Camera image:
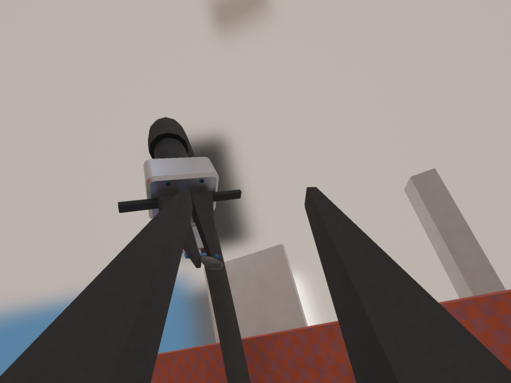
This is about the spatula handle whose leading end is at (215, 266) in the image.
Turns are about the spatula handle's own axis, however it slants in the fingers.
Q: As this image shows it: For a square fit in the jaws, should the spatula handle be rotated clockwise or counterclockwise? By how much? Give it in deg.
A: counterclockwise, 10.8°

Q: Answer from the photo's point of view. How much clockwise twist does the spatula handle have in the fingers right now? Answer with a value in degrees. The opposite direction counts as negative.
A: 10.8
